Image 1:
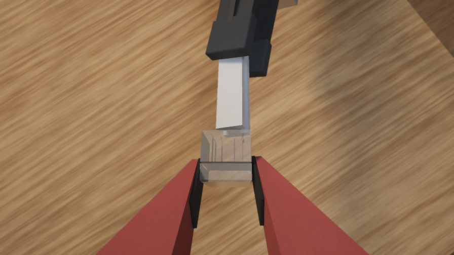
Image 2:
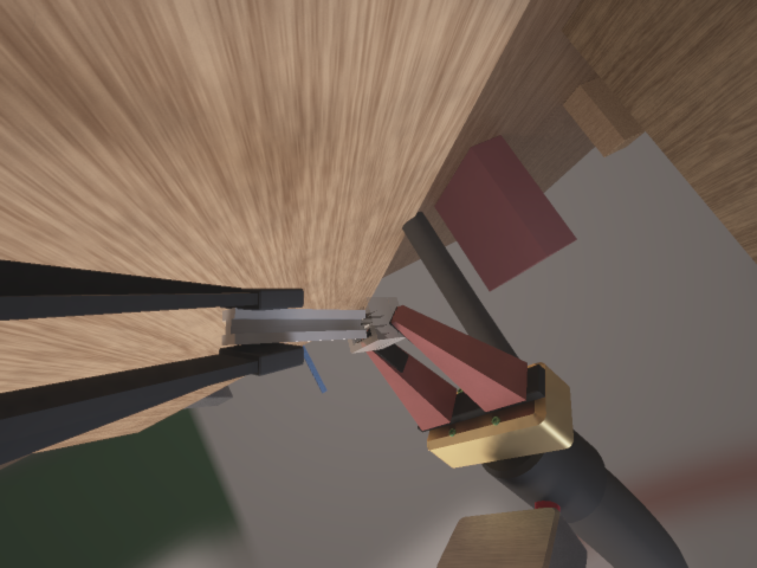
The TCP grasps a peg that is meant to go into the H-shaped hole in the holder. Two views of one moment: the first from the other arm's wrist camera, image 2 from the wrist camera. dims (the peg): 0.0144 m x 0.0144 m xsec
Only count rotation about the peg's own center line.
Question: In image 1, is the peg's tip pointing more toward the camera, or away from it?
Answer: Toward

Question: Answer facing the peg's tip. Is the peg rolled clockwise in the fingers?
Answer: Yes
